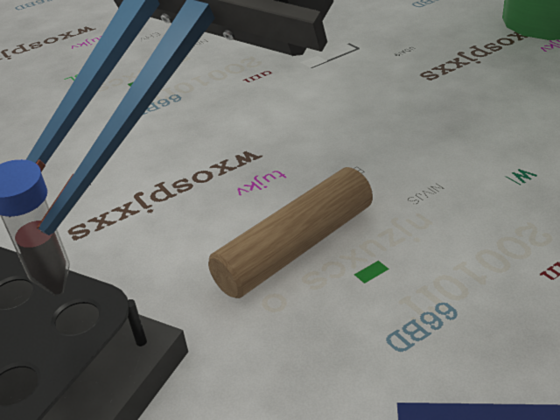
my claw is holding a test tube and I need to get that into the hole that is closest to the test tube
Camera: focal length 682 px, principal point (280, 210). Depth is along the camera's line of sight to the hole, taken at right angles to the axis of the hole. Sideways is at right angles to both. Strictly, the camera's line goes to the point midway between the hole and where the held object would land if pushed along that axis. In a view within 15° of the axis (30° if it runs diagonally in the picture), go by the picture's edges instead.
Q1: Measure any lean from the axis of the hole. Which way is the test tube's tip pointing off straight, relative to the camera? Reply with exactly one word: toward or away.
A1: away

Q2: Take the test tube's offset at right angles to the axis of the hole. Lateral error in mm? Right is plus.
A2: -3.1 mm

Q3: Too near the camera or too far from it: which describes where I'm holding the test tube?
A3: Too near the camera.
